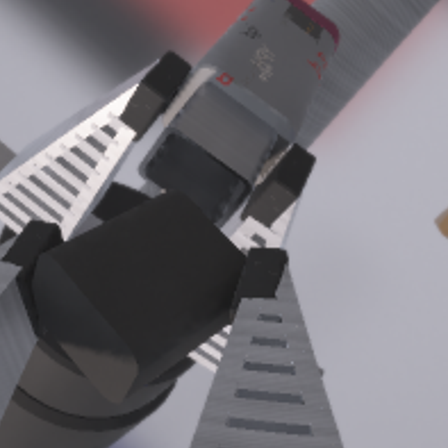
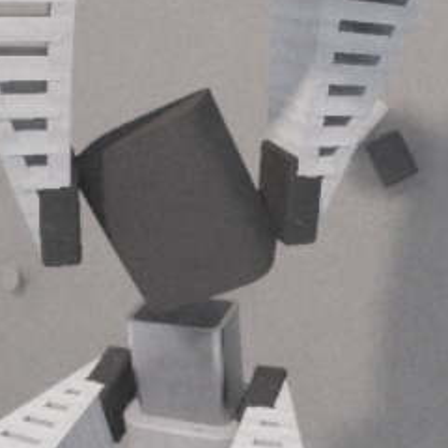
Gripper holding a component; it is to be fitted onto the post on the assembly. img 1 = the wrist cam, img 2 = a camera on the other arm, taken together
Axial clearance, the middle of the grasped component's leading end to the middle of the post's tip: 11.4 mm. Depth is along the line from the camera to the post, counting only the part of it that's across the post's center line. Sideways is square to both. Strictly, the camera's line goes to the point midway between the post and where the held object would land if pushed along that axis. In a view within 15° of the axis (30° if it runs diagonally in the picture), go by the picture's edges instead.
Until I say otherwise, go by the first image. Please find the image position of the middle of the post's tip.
(193, 179)
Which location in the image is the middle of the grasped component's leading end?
(201, 256)
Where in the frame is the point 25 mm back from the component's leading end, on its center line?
(101, 317)
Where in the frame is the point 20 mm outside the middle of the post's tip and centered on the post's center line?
(156, 237)
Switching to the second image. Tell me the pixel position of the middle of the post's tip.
(183, 310)
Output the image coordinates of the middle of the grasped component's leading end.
(215, 271)
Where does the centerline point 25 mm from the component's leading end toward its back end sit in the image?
(151, 150)
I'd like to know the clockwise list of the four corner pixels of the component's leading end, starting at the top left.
(170, 266), (280, 225), (272, 277), (146, 320)
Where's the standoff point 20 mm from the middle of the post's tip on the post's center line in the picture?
(176, 214)
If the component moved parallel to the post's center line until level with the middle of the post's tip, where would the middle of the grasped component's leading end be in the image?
(219, 326)
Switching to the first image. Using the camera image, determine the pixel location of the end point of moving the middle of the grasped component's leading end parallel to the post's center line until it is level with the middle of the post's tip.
(219, 223)
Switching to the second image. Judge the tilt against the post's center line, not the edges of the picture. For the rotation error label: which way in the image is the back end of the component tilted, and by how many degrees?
Left, 24°
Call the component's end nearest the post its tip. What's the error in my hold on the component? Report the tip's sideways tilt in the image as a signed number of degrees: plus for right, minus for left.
24°
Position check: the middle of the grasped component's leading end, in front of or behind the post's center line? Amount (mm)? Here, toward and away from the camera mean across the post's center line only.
in front, 8.1 mm
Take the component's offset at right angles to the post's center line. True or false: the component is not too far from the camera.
True
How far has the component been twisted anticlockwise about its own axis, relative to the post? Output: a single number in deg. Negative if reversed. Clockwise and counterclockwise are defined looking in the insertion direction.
+6
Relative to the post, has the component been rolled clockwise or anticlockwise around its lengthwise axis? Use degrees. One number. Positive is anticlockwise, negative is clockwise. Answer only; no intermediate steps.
+6
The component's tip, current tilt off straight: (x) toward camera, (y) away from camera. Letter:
y
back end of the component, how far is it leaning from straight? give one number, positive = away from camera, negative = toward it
-3°
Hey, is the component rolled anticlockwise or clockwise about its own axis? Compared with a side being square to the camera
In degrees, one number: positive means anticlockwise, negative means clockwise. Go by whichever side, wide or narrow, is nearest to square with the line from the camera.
-23
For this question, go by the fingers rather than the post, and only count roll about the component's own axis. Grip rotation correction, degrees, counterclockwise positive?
+31°
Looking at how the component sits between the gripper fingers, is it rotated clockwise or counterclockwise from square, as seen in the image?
Clockwise
